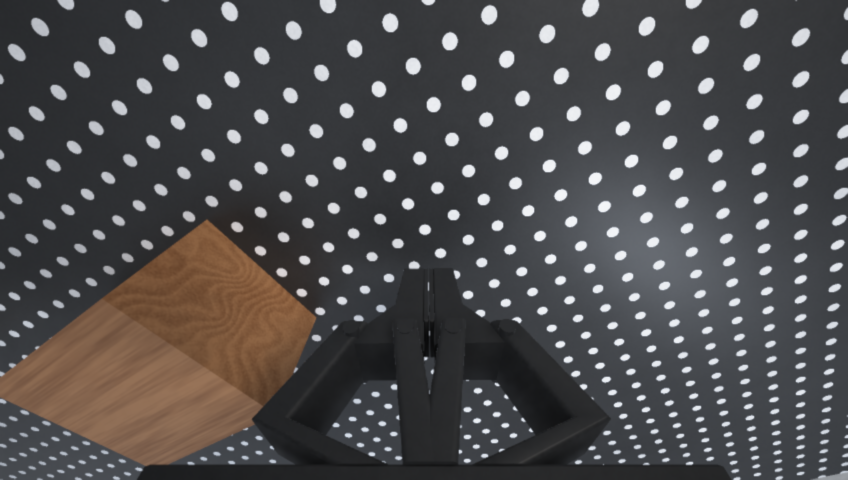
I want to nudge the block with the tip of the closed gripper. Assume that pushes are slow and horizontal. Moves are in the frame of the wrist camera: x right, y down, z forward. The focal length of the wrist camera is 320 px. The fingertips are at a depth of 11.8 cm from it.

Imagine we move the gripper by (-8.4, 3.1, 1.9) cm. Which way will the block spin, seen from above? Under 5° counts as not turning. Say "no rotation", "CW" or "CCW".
CW

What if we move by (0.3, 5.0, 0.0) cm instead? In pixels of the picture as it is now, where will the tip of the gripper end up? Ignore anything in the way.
(435, 423)

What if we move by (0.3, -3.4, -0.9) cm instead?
(437, 189)

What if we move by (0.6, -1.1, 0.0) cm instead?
(446, 258)

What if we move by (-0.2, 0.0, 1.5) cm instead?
(423, 282)

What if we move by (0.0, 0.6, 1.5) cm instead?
(428, 297)
